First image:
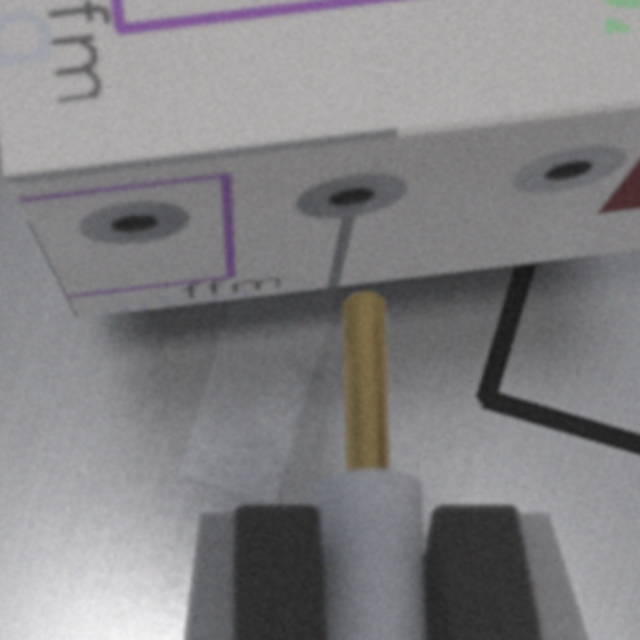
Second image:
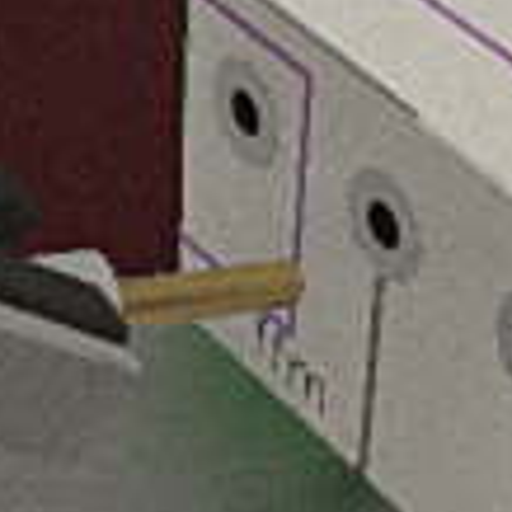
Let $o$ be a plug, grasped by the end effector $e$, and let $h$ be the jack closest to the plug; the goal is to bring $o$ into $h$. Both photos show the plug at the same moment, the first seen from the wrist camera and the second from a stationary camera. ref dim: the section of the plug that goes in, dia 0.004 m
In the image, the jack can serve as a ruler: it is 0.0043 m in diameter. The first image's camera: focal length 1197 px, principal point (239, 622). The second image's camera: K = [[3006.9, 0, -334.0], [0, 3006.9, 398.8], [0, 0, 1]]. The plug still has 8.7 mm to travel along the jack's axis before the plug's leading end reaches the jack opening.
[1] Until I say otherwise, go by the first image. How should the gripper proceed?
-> Tilt the plug's rear end 5 deg right and 10 deg away from the camera, pivoting on its tip. Shift the plug 0.23 cm towards the camera. Then slide it straight in.
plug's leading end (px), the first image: (364, 298)
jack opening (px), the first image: (351, 196)
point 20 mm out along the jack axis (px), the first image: (378, 414)
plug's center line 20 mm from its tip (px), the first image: (368, 507)
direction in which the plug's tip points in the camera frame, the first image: [0.00, -0.98, 0.18]
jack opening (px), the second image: (383, 225)
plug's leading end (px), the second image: (295, 282)
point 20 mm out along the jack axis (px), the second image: (175, 300)
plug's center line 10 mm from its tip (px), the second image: (185, 297)
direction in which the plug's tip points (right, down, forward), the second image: [0.94, -0.13, 0.30]
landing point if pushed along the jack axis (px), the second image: (383, 250)
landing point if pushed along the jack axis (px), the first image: (352, 205)
